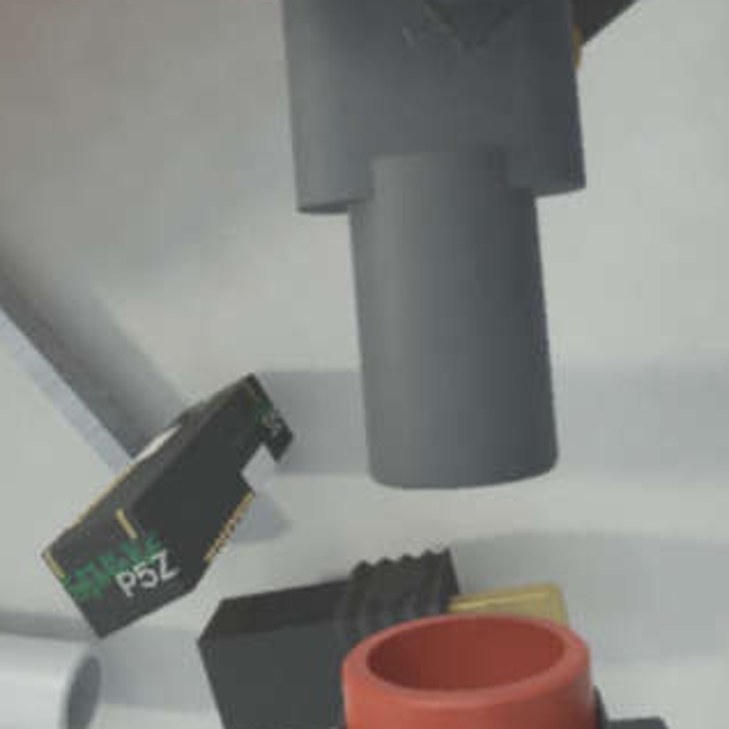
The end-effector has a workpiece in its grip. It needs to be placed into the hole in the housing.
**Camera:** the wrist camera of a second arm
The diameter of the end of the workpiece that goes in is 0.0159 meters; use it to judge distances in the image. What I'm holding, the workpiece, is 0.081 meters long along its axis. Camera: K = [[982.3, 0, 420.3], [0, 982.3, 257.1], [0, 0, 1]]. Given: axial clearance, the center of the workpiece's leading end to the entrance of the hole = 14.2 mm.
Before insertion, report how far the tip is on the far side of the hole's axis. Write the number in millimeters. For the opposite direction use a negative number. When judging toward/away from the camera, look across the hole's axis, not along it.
1.5

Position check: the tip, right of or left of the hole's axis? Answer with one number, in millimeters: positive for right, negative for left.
1.1

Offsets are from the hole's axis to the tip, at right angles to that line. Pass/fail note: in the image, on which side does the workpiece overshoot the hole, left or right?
Right
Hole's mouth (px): (465,651)
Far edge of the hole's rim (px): (463,618)
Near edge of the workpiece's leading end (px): (466,488)
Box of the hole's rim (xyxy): [366, 618, 565, 691]
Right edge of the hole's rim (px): (564,643)
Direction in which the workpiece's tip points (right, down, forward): [0.08, 1.00, -0.04]
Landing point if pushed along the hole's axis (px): (478,643)
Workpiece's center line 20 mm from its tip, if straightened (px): (444,232)
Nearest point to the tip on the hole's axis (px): (450,475)
